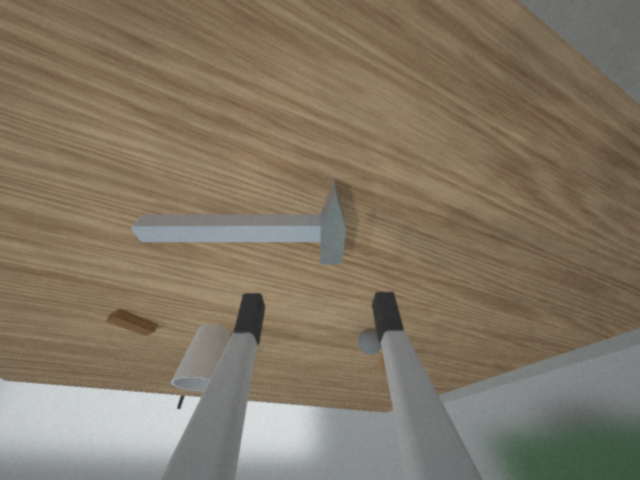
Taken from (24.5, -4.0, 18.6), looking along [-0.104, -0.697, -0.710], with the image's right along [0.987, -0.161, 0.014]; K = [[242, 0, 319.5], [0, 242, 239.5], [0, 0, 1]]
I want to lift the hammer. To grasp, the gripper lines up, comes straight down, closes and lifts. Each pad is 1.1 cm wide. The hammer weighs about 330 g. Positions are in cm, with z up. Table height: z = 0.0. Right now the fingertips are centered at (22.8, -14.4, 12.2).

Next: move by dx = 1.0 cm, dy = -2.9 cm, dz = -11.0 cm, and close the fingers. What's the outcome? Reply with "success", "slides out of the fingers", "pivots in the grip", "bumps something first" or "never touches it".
success
